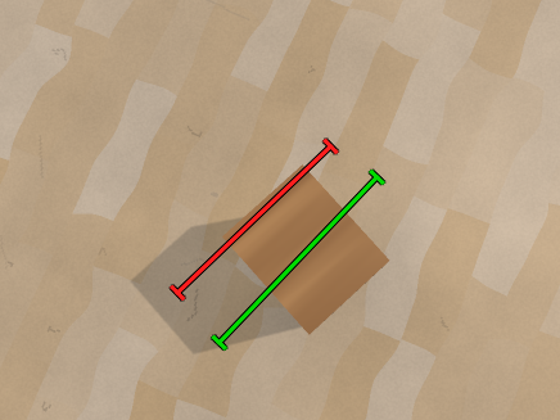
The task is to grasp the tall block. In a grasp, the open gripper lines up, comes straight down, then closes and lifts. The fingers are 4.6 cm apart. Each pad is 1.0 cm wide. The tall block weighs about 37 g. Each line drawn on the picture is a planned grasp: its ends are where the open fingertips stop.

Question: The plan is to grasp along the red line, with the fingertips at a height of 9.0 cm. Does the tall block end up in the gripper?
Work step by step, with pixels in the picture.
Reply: Open fingertips: (177, 292) and (330, 146)
Way in: clear.
The fingers overlap it by 0.7 cm from their tips.
Width at the pads: 2.2 cm
Once gripped, the pads press on it head-on.
Weight: about 37 g
Center of mass: (314, 256), 1.2 cm horizontally from the middle of where it's gripped
The pads can hold that.
Answer: Yes
